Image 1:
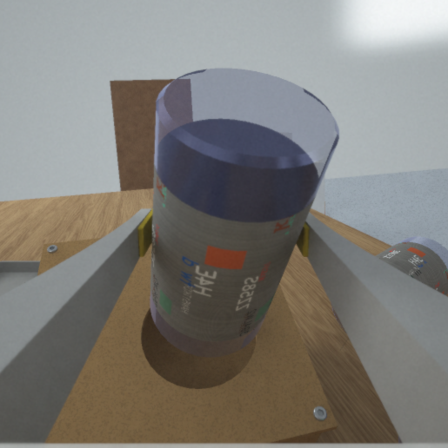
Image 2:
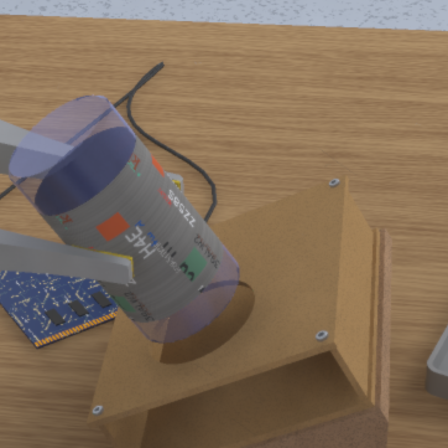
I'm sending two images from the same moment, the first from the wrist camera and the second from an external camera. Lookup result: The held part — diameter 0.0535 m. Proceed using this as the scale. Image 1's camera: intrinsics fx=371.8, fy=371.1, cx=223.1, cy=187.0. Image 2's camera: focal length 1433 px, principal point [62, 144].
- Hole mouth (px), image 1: [199, 329]
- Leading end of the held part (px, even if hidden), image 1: [207, 302]
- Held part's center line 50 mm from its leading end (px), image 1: [223, 230]
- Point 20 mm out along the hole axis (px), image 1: [200, 304]
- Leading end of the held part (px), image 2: [191, 300]
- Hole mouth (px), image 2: [201, 321]
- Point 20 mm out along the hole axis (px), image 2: [179, 288]
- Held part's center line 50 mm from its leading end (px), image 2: [128, 223]
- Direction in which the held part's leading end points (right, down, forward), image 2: [0.59, 0.71, 0.39]
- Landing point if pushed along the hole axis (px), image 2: [207, 324]
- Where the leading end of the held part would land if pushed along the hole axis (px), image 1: [206, 320]
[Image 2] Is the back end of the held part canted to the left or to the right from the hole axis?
Left
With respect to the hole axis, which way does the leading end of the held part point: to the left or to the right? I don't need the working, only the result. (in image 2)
Right
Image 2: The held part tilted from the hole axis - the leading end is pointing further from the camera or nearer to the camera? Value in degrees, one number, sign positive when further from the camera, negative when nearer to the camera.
1.8
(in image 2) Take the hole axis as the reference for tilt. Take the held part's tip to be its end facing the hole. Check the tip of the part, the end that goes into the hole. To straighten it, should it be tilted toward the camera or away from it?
Toward the camera
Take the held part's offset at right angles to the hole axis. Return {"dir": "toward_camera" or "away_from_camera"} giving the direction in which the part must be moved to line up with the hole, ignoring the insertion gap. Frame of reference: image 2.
{"dir": "away_from_camera"}
